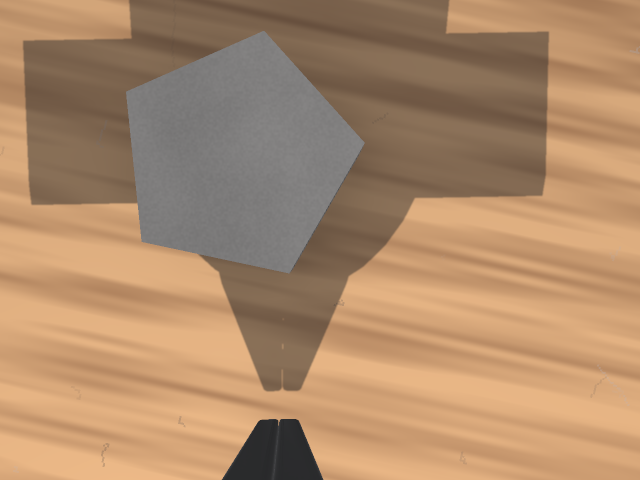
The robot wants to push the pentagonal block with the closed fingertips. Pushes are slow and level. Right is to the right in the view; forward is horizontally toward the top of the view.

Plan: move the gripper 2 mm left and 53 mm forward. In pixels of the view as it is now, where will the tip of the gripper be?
[268, 201]

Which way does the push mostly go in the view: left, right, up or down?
up

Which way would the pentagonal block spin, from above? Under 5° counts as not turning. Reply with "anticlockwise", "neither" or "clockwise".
anticlockwise
